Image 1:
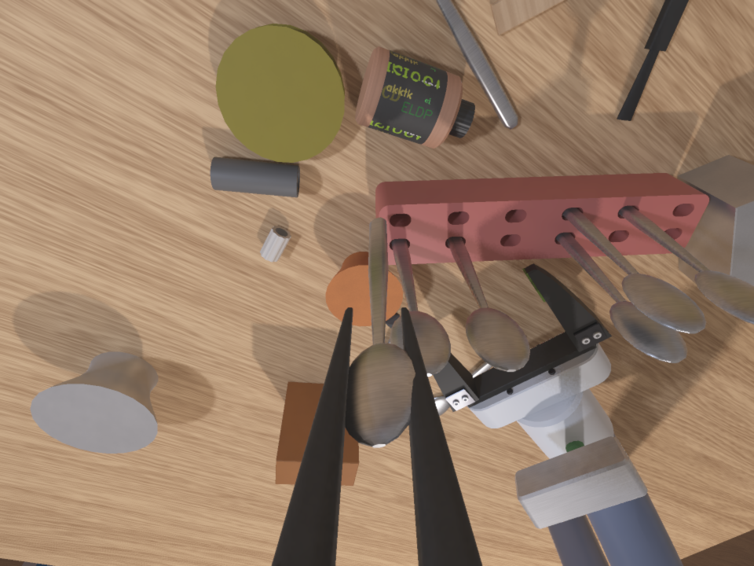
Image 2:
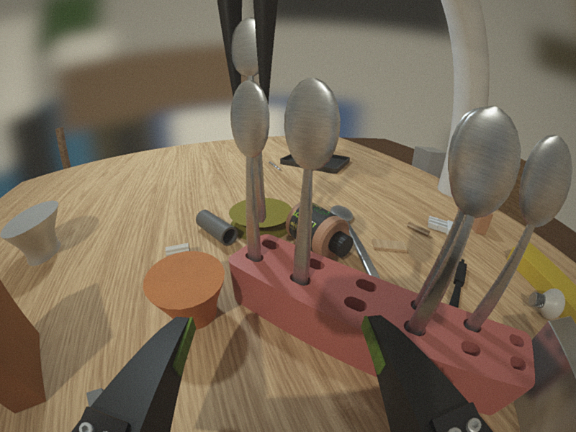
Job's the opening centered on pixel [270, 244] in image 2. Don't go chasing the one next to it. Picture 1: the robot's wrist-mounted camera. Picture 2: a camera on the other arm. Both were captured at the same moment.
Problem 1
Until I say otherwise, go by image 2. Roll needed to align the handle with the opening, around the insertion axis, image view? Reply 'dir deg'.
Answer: cw 16.2
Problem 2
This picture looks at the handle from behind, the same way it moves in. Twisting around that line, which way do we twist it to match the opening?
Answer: Clockwise.
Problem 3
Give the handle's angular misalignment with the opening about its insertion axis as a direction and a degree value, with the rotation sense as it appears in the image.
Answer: anticlockwise 16.2 deg
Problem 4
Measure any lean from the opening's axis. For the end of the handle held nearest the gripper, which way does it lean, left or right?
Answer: left
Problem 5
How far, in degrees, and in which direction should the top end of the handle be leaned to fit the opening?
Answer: 2.7° to the right
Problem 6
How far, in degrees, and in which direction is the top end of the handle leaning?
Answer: 2.7° to the left
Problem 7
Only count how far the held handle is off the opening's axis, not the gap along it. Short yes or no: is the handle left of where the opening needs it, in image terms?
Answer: Yes
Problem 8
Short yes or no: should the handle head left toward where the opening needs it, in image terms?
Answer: No
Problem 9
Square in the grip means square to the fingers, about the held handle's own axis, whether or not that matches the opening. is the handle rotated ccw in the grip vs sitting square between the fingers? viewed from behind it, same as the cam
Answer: yes
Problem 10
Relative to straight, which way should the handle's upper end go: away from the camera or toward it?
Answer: Its upper end should go toward the camera.
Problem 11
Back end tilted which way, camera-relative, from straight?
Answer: Away from the camera.
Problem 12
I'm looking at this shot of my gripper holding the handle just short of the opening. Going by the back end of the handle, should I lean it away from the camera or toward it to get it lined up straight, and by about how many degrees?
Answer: Toward the camera, 2.3°
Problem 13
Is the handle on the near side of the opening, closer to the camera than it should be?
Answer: No
